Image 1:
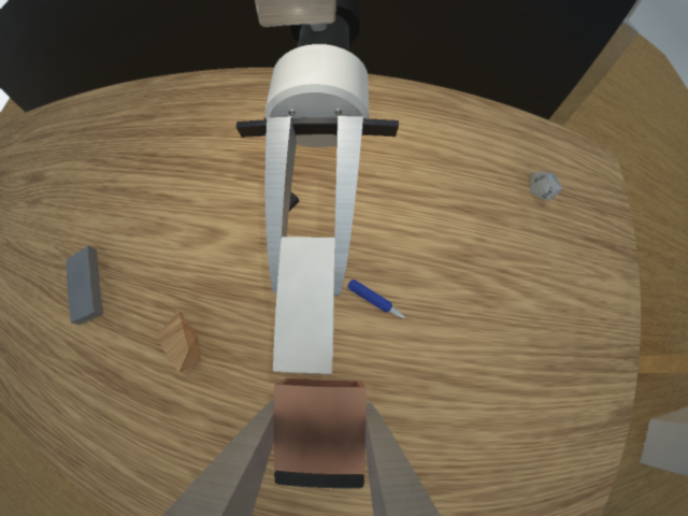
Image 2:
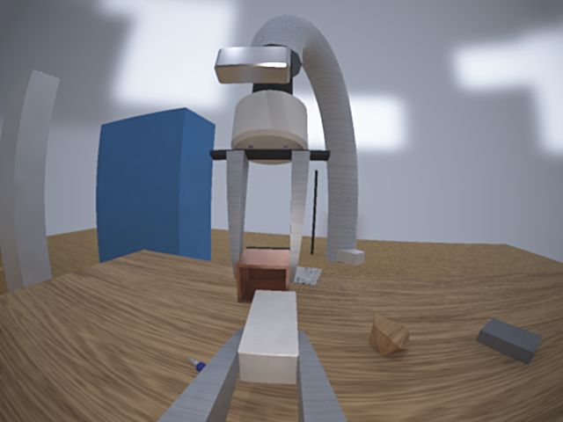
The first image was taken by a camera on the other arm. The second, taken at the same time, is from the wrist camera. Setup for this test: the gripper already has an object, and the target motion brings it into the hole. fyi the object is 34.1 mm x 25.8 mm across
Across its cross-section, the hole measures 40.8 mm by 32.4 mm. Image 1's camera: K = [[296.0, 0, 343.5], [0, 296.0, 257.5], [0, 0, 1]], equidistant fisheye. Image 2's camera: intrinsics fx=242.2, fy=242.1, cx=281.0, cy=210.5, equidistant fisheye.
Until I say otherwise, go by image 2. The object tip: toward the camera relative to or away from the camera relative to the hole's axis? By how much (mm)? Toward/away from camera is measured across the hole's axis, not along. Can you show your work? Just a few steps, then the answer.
Image 2: tip at (275, 303), hole at (262, 285)
Image 1: tip at (304, 372), hole at (322, 383)
Let g be the gap along the axis, d the offset away from image 2's camera, and s the offset to the right in image 2
s ≈ 13.9 mm
In image 2 it looks 13.1 mm out along the axis: 0.43 g + 0.9 d - 0.07 s = 13.1
In image 1 it looks 6.6 mm out along the axis: 0.99 g + 0.11 d + 0.02 s = 6.6
Solving: g = 4.9 mm, d = 13.3 mm
Answer: Away, 13.3 mm

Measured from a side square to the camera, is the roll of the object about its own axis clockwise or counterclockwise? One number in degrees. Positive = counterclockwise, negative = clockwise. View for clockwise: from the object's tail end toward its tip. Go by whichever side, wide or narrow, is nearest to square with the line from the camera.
5

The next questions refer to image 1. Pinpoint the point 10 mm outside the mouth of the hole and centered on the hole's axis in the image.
(322, 365)

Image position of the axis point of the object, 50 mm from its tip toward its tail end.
(307, 293)

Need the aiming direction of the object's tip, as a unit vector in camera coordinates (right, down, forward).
[-0.02, 0.95, -0.31]

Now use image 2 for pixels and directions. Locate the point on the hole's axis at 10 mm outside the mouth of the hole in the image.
(261, 290)

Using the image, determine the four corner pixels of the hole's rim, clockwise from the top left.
(239, 267), (286, 269), (285, 302), (240, 299)

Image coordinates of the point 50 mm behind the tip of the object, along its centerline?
(271, 337)

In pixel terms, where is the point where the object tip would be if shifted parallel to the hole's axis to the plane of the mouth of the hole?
(275, 300)

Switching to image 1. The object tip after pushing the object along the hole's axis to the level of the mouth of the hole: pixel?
(304, 379)
